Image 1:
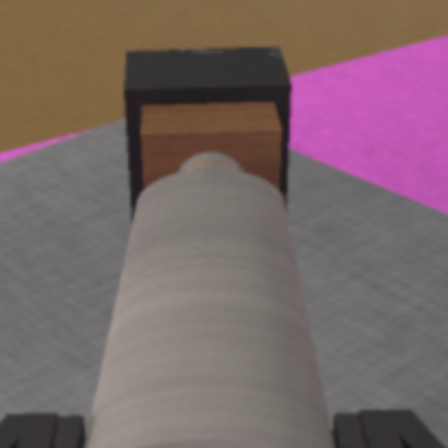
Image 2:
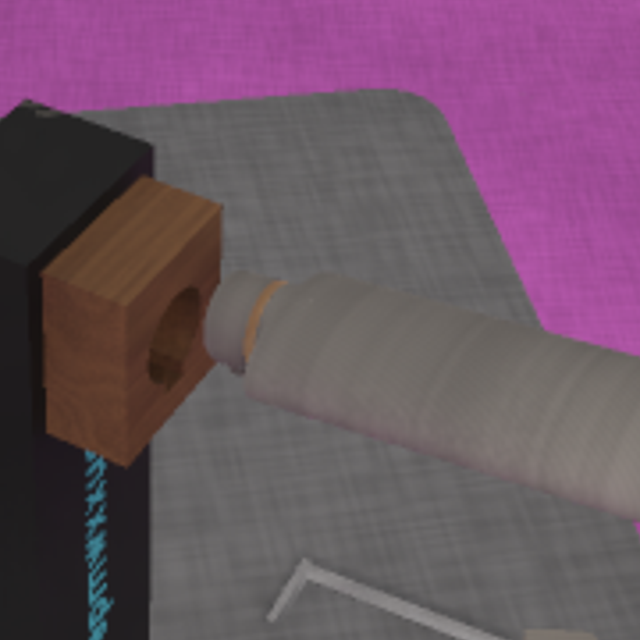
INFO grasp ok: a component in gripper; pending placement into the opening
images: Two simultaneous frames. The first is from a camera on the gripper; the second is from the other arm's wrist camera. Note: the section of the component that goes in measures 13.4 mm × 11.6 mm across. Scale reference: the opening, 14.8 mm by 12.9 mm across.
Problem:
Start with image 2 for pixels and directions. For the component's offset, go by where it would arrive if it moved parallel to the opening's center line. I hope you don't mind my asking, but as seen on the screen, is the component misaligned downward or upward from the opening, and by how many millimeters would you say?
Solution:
Upward, 4.7 mm
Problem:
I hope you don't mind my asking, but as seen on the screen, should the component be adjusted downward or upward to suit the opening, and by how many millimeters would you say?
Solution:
Downward, 4.7 mm
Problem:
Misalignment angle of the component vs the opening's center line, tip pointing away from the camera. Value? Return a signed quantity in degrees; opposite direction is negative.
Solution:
8
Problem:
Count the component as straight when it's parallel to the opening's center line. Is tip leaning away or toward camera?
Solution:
away
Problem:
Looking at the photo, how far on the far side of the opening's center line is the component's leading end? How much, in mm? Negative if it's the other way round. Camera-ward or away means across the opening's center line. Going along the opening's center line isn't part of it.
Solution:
-5.5
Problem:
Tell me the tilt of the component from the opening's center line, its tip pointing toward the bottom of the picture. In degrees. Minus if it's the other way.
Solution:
4
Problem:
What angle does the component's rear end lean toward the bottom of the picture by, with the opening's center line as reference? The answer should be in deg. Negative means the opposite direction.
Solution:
-4
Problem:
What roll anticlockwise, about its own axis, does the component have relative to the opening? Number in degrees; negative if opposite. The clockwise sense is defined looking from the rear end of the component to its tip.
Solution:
0
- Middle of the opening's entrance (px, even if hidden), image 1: (211, 205)
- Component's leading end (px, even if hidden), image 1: (210, 187)
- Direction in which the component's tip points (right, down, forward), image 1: [0.03, -0.44, 0.90]
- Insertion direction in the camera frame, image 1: [-0.02, -0.57, 0.82]
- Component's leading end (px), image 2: (229, 315)
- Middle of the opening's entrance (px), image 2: (175, 335)
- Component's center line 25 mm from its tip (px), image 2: (412, 369)
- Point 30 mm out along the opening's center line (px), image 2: (392, 422)
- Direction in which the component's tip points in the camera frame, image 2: [-0.86, -0.19, 0.47]
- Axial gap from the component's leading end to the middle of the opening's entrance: 7.7 mm
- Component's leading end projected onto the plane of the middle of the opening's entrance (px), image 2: (173, 293)
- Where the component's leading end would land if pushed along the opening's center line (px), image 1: (208, 166)
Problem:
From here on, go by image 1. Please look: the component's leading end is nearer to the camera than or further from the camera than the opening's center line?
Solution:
Nearer
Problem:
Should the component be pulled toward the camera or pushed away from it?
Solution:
pushed
